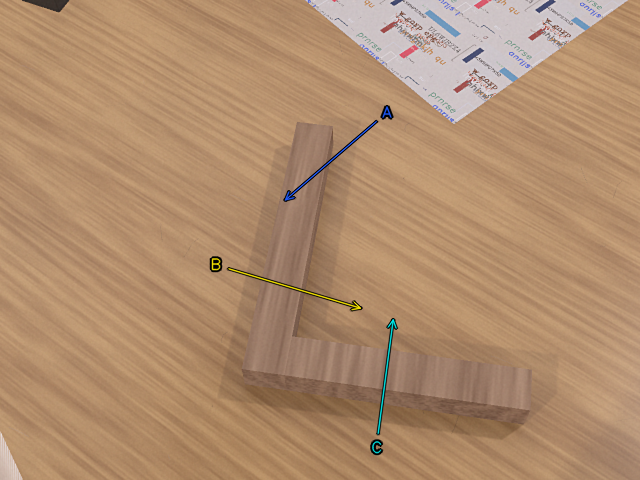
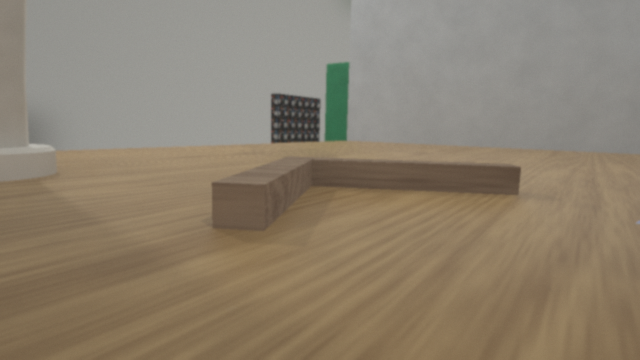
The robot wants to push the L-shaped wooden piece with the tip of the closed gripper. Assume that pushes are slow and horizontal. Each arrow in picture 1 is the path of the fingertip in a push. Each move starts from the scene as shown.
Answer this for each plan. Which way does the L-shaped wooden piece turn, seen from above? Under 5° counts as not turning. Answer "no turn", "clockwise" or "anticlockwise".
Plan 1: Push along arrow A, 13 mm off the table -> anticlockwise
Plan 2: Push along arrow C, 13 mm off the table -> anticlockwise
